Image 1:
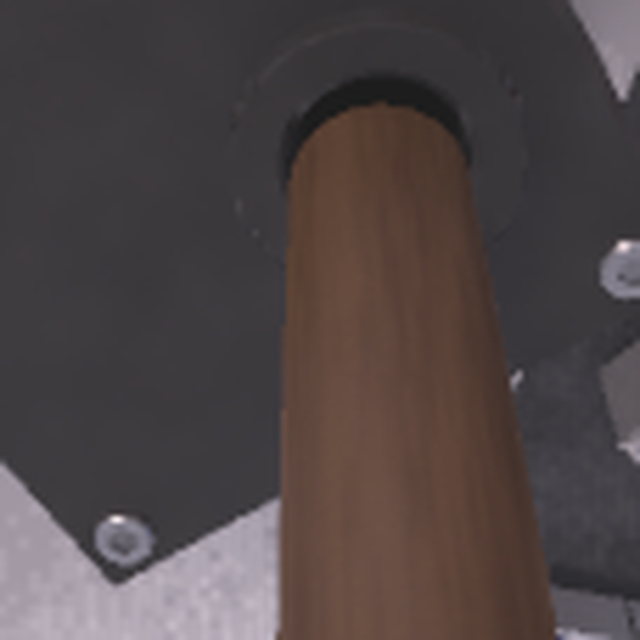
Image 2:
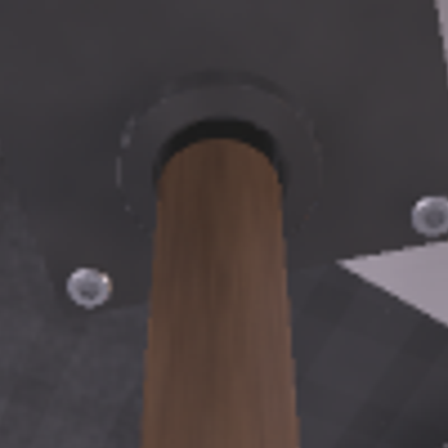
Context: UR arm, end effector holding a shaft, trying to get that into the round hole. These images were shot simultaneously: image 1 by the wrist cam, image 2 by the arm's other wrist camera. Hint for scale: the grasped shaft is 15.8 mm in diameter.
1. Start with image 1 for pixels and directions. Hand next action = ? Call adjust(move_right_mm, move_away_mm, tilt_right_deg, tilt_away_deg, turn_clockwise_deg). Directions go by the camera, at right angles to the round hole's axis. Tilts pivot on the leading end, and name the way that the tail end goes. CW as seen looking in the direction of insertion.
adjust(0.1, -0.3, 0, 0, 0)
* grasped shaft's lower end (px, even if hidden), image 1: [379, 178]
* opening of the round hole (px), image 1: [379, 164]
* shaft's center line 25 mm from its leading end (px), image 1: [389, 302]
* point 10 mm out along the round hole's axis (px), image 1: [383, 206]
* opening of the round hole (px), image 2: [220, 176]
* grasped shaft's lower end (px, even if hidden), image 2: [219, 184]
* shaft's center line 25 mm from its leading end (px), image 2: [219, 288]
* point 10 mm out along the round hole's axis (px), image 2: [221, 213]
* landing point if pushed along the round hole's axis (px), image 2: [219, 174]
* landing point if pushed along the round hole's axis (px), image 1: [378, 166]
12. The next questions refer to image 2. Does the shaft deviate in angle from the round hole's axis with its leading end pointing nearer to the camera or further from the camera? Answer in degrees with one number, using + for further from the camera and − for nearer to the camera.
0
